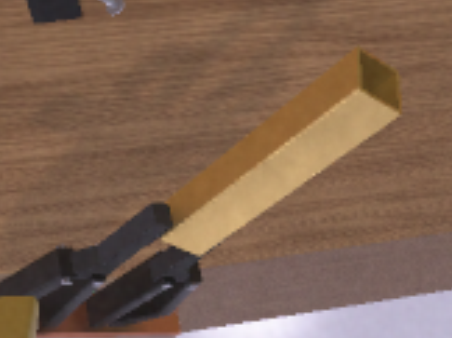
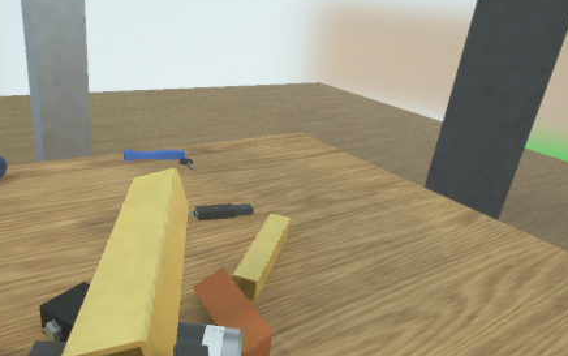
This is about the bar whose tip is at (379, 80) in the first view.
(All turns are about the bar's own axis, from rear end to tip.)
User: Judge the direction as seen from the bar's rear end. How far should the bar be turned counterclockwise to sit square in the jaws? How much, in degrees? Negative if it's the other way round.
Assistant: -19

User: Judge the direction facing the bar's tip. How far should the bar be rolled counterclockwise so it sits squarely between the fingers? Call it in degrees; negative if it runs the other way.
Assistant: 19

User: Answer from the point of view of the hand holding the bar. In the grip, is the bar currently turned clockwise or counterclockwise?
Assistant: counterclockwise

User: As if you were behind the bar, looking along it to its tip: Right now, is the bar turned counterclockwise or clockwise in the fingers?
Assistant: counterclockwise
